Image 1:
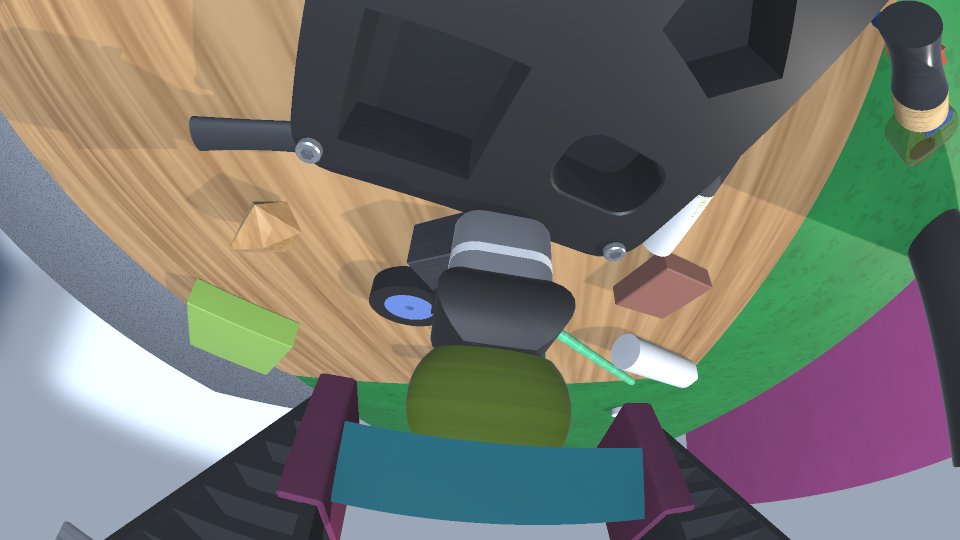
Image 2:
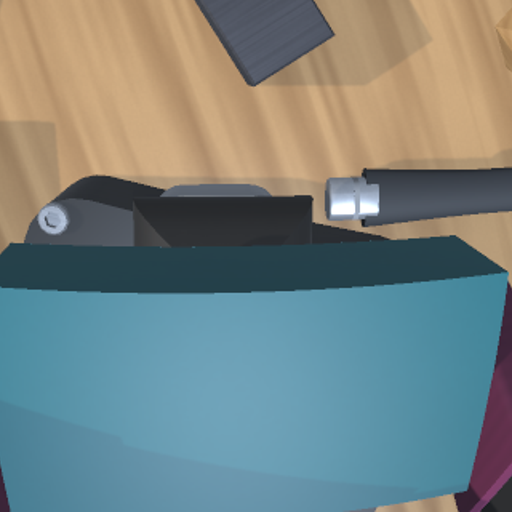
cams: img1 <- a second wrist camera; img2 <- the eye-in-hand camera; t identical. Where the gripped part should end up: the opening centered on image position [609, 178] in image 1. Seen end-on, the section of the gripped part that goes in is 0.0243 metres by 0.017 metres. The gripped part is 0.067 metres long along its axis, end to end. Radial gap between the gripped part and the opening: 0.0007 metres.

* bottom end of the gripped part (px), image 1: (501, 236)
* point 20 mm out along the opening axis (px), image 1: (625, 247)
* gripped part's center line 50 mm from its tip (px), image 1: (489, 433)
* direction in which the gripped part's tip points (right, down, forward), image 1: [0.07, -0.80, 0.60]
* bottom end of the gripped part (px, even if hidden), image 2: (215, 224)
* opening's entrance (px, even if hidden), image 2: (119, 328)
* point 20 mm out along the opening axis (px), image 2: (105, 372)
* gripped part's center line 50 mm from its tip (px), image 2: (235, 340)
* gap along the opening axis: 2.2 mm
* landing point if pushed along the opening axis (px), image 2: (215, 221)
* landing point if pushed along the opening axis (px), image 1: (501, 229)
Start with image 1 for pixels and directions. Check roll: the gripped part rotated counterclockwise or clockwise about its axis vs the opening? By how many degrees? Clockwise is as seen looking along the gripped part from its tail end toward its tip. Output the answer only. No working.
counterclockwise, 13 degrees
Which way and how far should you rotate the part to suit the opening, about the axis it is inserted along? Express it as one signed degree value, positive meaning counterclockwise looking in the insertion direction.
-13°
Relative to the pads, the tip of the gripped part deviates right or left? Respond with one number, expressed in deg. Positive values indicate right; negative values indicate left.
1
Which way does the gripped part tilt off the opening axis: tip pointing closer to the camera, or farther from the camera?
farther
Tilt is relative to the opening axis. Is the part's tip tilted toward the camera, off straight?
No.
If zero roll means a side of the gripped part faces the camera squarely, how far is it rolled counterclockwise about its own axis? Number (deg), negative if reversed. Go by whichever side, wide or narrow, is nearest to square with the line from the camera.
-10
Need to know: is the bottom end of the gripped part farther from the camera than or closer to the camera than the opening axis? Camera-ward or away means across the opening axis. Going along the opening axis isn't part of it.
farther
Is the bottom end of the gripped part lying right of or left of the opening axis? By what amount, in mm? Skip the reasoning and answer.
left, 27.6 mm
